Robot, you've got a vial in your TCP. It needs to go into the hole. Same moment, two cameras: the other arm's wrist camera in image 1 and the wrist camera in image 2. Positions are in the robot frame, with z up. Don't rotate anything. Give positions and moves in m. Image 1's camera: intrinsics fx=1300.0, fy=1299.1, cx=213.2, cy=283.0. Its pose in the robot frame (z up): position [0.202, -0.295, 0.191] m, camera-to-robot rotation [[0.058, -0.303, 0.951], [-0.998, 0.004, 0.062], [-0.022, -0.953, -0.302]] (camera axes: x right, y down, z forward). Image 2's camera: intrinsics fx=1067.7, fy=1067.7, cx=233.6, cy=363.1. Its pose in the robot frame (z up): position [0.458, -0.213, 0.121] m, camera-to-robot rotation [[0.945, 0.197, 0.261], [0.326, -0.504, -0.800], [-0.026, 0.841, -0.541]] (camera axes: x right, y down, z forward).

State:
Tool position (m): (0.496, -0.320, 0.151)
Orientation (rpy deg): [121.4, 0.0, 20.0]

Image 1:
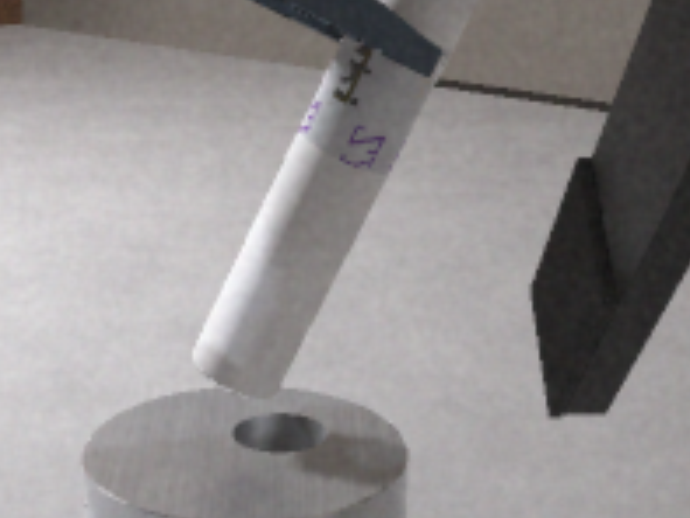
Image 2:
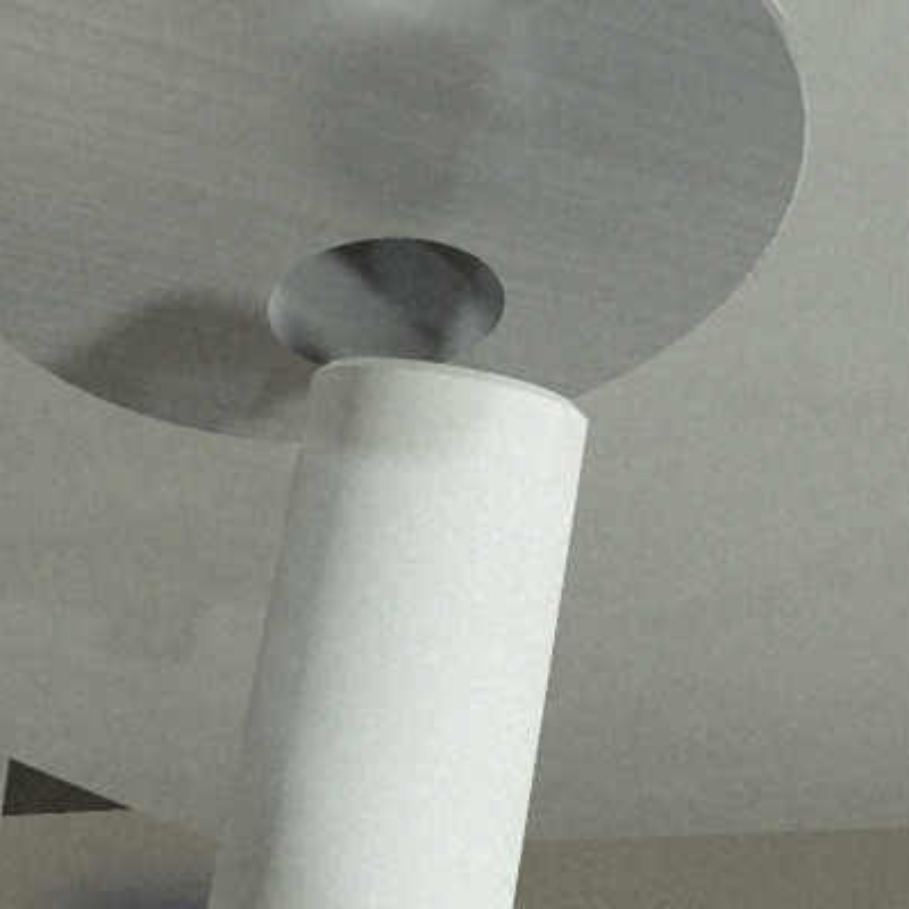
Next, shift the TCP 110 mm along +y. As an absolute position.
(0.496, -0.210, 0.151)
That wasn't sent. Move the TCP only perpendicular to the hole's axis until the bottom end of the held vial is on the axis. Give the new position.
(0.496, -0.331, 0.151)
